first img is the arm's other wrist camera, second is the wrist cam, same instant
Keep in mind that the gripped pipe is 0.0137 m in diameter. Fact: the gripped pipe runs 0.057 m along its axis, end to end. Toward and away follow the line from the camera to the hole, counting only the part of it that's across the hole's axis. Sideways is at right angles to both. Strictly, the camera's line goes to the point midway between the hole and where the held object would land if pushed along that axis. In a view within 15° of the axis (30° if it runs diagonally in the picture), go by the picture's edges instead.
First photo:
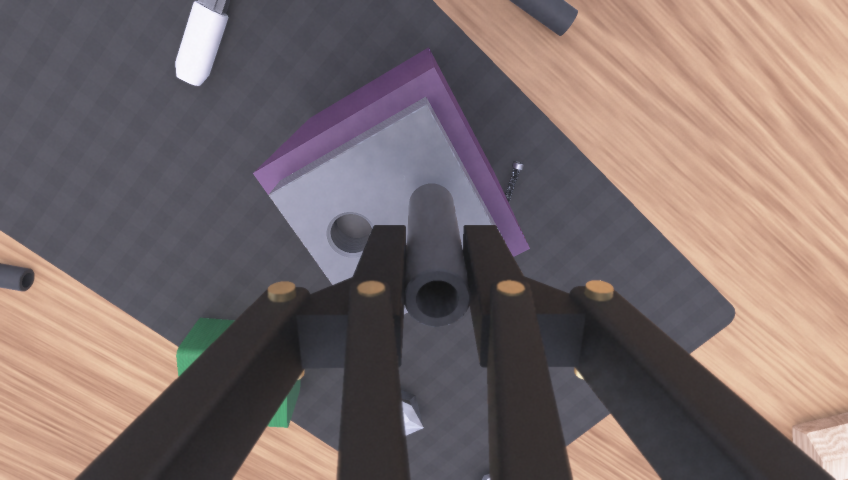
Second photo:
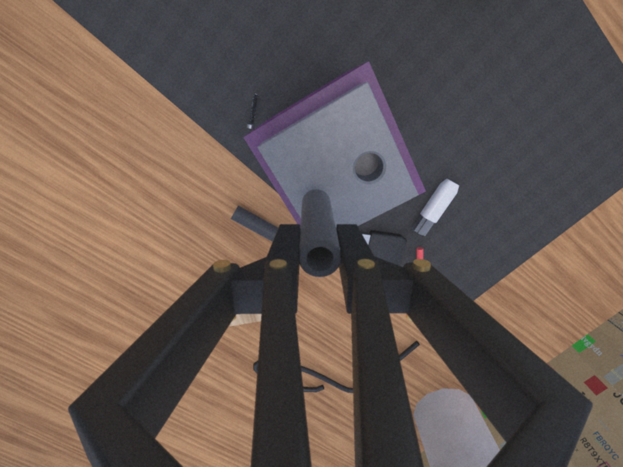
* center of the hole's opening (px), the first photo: x=351, y=235
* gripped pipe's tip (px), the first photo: x=431, y=205
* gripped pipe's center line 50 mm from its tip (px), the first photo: x=436, y=283
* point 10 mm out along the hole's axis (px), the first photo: x=347, y=247
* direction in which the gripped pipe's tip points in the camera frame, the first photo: [-0.01, -0.40, 0.92]
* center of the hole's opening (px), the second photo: x=369, y=168
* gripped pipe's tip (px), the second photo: x=316, y=203
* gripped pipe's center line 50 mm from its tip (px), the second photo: x=319, y=249
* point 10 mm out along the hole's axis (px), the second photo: x=373, y=172
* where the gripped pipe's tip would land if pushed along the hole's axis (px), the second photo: x=315, y=196
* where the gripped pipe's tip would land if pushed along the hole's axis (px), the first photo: x=430, y=193
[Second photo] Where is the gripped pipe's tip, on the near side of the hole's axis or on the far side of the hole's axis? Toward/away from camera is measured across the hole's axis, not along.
far side
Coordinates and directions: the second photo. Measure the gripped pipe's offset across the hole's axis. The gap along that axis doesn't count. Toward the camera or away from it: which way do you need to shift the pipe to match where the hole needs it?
Toward
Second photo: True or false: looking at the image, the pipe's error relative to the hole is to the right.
False
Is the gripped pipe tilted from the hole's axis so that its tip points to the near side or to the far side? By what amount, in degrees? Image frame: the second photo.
0 degrees
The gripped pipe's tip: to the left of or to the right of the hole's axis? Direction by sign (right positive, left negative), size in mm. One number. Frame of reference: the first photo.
+24
